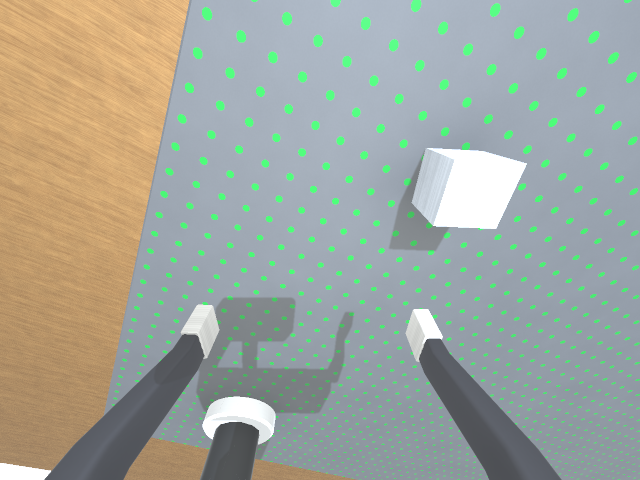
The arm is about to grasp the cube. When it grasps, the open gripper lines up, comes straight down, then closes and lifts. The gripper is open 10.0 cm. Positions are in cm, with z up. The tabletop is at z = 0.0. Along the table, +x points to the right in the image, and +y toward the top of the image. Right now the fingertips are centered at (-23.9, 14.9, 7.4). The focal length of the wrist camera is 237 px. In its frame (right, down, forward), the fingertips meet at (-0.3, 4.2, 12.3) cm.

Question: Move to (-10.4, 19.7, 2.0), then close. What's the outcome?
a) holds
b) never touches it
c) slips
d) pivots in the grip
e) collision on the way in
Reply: e

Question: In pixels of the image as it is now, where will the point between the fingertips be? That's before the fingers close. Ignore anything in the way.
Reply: (532, 196)

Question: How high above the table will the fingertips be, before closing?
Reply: 2.0 cm

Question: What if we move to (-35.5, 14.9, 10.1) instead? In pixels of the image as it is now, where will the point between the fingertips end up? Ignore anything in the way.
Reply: (35, 371)

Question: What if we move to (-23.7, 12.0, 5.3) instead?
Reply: (317, 324)

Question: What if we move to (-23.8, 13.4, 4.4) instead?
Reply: (315, 299)

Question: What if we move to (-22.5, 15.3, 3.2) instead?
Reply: (336, 265)
